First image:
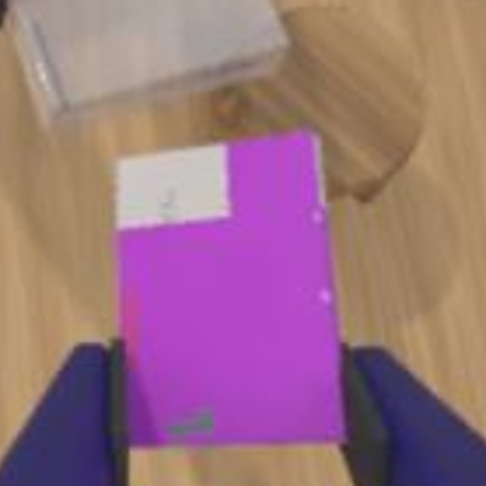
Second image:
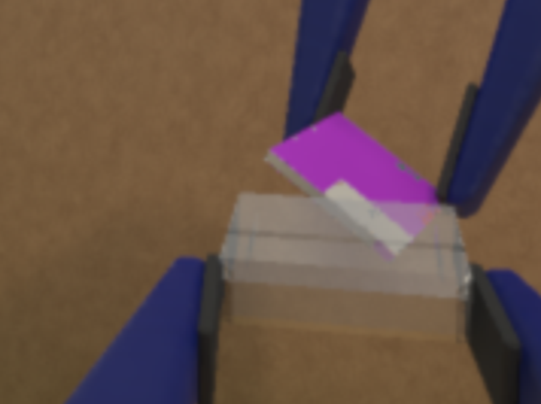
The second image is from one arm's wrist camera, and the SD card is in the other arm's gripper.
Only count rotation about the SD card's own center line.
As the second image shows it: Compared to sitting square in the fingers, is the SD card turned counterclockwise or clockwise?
Clockwise
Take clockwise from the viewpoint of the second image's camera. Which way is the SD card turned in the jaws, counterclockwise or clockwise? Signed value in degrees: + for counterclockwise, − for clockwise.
-24
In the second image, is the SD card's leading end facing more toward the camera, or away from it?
Toward
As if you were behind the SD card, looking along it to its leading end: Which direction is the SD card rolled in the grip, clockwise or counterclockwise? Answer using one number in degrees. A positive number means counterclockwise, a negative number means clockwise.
24
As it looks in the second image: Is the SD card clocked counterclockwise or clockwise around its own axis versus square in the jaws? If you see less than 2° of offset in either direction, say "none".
Clockwise
